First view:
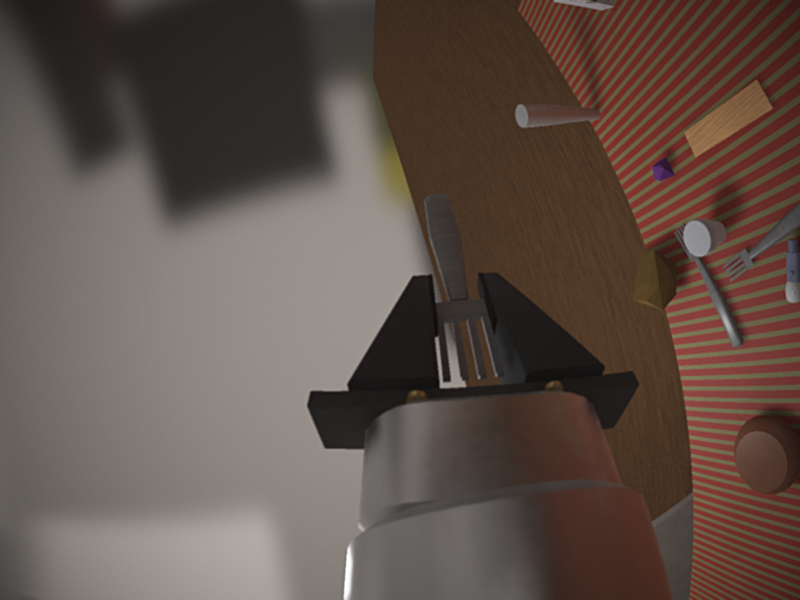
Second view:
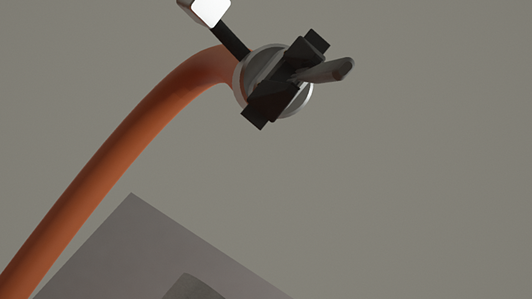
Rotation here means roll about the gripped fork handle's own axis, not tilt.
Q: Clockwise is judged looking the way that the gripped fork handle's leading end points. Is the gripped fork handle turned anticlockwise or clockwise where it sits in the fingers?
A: anticlockwise
